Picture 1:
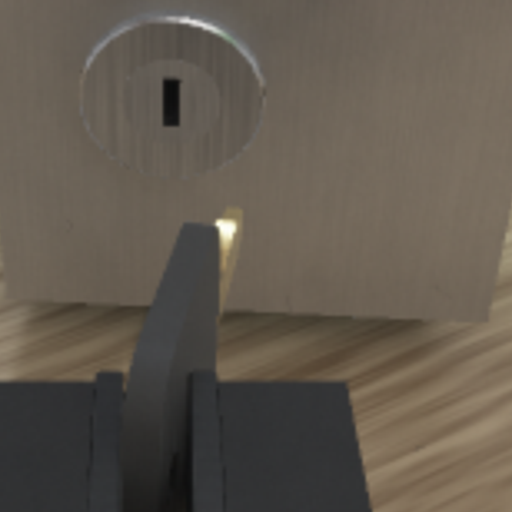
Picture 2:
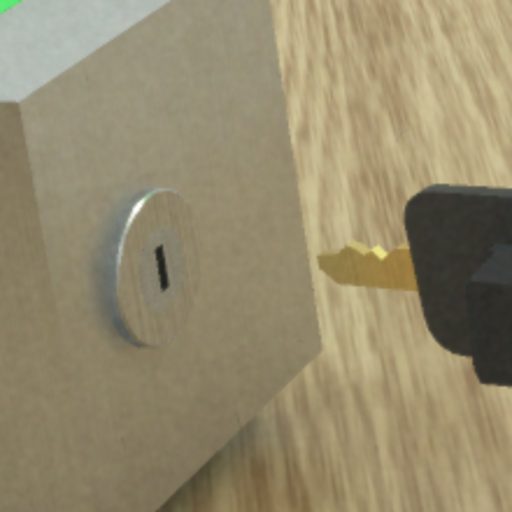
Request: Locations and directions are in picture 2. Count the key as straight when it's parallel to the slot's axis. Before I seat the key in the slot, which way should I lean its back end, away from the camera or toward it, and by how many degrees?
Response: Away from the camera, by 10.1 degrees.

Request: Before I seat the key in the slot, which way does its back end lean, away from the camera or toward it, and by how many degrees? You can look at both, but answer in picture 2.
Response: Toward the camera, by 10.1 degrees.

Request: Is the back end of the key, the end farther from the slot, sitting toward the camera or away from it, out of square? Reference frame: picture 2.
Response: Toward the camera

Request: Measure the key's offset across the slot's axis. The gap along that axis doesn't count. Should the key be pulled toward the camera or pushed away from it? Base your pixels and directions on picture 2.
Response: pulled

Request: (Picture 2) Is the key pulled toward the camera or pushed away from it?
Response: pushed

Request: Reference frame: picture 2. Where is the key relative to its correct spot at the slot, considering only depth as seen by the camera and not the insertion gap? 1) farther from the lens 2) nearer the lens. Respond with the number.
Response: 1

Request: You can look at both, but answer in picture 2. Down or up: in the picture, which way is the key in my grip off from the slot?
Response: up

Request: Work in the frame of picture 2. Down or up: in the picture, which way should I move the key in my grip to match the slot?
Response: down

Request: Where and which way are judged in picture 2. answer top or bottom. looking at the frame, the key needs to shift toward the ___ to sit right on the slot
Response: bottom
